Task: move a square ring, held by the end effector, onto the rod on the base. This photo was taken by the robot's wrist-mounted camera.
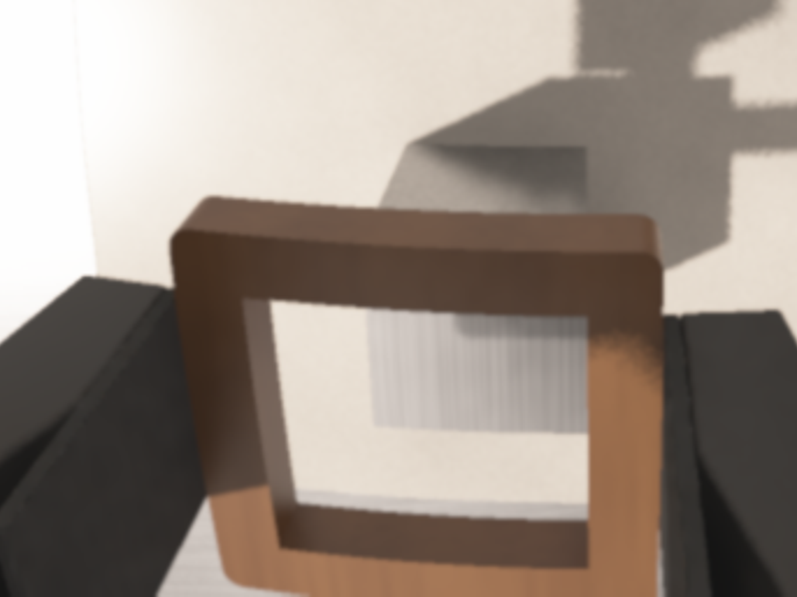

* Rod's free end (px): (477, 342)
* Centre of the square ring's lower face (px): (432, 401)
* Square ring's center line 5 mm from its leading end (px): (423, 437)
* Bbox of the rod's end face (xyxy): [361, 240, 588, 433]
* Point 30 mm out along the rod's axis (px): (448, 510)
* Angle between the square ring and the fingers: 0 degrees
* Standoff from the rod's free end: 28.6 mm
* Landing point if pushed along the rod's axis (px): (465, 257)

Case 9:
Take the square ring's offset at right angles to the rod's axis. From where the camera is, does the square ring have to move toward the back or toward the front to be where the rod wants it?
back

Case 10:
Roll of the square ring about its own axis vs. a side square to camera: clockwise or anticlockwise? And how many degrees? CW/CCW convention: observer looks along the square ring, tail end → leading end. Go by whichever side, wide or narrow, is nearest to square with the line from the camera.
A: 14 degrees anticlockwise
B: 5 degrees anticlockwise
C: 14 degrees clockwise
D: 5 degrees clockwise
A

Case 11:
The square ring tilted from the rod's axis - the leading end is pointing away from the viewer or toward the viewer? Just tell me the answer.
Toward

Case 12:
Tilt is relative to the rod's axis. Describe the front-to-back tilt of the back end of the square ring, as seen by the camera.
Leaning away from the camera

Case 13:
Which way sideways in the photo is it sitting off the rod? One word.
left

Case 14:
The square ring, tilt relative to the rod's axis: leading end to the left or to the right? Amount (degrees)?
Right, 1 degree
